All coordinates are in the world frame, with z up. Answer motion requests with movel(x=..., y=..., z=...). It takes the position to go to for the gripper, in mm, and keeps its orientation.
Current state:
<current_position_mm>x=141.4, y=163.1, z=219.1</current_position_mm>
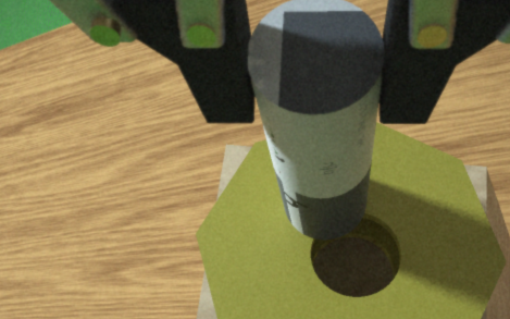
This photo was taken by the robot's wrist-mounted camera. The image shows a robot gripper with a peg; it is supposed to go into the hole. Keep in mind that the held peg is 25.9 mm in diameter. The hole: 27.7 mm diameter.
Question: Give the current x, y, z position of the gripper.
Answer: x=141.4, y=163.1, z=219.1
